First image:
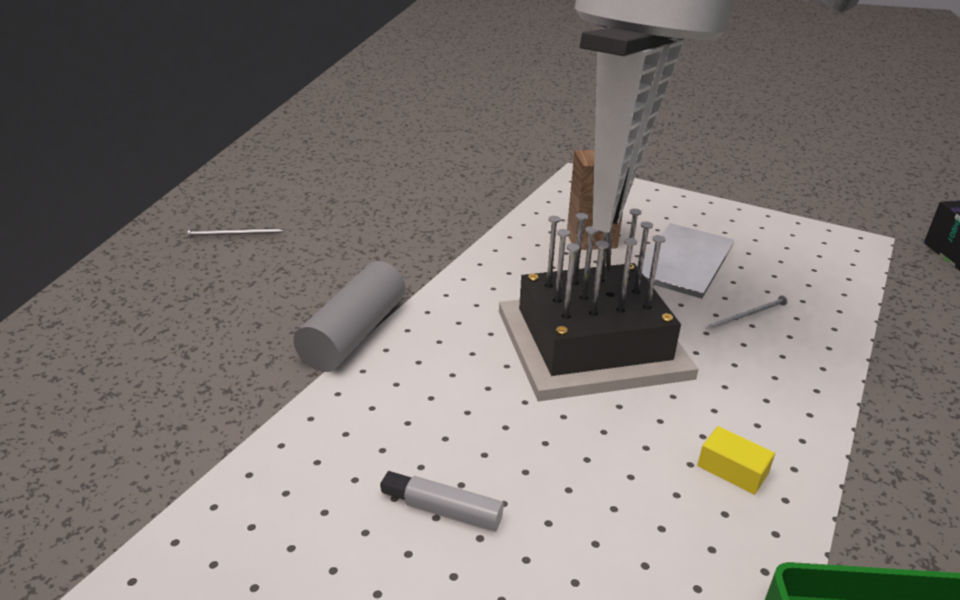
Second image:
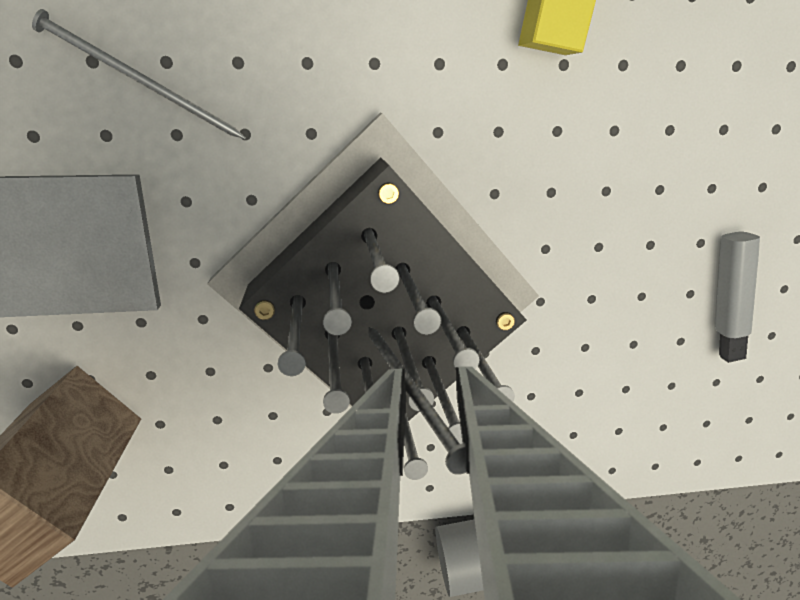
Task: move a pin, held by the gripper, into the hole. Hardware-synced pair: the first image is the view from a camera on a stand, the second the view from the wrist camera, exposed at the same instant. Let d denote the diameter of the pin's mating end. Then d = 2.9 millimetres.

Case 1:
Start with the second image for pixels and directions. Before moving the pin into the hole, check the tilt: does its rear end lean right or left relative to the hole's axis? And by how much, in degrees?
11 degrees right

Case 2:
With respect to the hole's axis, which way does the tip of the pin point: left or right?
Left
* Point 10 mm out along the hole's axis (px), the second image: [369, 314]
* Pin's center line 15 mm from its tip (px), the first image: [608, 250]

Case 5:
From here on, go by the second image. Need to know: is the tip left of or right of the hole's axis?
Left

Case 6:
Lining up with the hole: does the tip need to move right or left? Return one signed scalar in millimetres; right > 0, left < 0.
1

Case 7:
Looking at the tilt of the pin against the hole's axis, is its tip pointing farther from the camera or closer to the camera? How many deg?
4 degrees closer

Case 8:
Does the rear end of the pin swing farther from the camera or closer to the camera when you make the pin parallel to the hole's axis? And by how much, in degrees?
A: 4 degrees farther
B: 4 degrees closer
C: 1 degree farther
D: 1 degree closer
B
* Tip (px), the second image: [368, 327]
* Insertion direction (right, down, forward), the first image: [-0.02, 0.83, 0.55]
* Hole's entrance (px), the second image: [367, 302]
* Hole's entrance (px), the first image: [610, 294]
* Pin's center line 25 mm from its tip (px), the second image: [397, 367]
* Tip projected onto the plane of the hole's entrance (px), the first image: [605, 292]

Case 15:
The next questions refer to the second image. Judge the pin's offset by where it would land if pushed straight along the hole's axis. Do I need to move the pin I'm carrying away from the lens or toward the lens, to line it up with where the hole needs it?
I need to move it toward the lens.
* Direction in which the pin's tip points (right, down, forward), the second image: [-0.33, -0.37, 0.87]
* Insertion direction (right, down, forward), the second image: [-0.14, -0.36, 0.92]
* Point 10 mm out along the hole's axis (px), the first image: [612, 278]
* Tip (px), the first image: [608, 272]
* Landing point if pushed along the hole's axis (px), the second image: [365, 311]

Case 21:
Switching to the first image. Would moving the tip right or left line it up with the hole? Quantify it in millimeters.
3 mm right

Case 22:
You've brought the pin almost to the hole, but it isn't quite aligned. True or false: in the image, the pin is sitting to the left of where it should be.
True
